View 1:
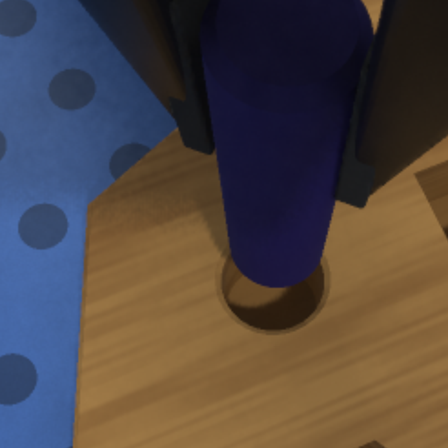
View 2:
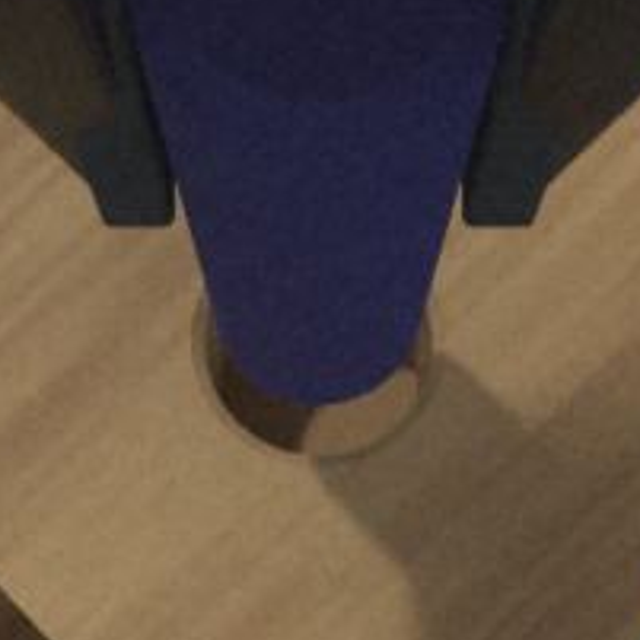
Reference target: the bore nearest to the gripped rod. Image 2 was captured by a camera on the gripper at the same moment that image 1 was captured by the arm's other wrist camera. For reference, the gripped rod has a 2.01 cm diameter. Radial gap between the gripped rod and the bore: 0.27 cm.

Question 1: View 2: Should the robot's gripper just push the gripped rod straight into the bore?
Yes. It's lined up and straight, so slide it straight in.
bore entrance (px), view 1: x=273, y=278
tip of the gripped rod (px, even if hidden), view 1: x=276, y=246
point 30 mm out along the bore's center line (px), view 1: x=275, y=228
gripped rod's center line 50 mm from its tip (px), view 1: x=283, y=109
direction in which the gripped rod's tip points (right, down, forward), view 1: [-0.03, 0.21, 0.98]
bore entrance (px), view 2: x=318, y=339
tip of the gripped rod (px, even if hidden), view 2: x=318, y=307
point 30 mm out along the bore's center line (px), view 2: x=318, y=257
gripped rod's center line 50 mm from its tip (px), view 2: x=318, y=86
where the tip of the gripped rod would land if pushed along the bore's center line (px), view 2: x=318, y=351
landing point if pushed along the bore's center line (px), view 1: x=275, y=274
